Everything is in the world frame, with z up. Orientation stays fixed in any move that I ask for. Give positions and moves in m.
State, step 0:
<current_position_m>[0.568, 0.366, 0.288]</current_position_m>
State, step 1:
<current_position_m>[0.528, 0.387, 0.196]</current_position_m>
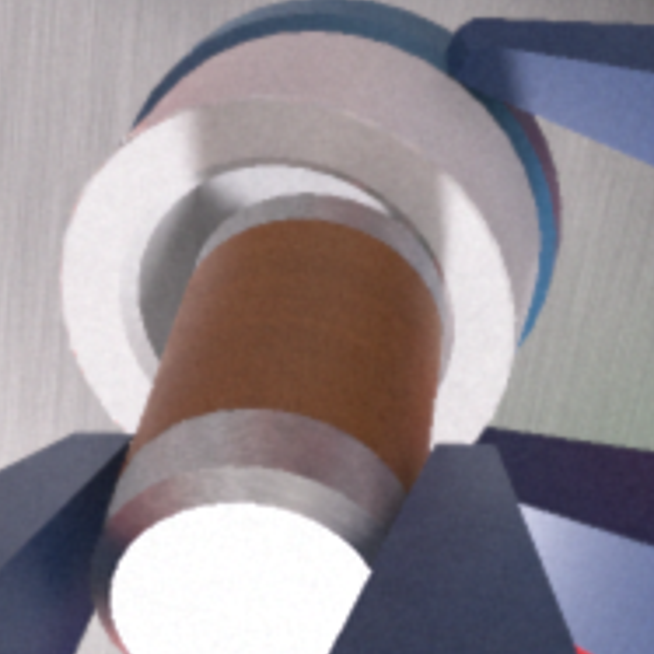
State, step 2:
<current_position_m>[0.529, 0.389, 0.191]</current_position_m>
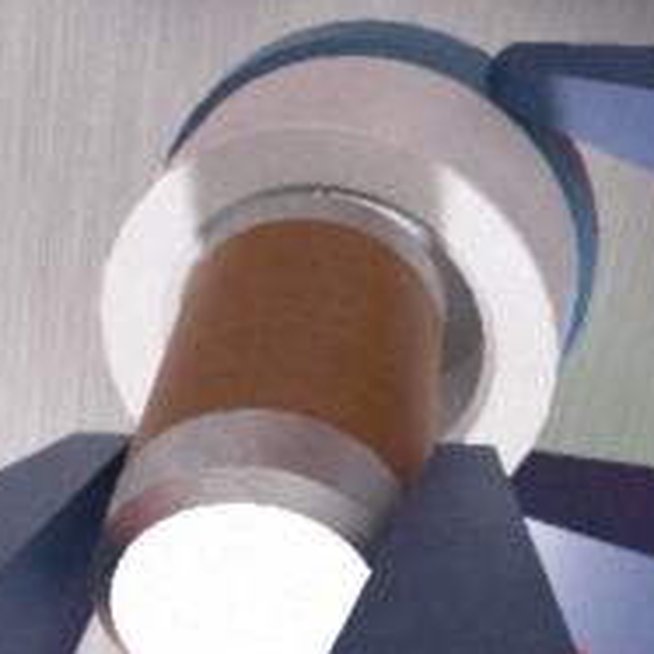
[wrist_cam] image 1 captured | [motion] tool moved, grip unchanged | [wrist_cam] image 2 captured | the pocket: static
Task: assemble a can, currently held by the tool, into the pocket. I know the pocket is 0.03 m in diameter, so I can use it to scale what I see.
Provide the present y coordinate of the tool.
0.389 m

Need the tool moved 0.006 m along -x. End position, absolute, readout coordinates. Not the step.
[0.523, 0.389, 0.191]

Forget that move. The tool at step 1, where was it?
[0.528, 0.387, 0.196]
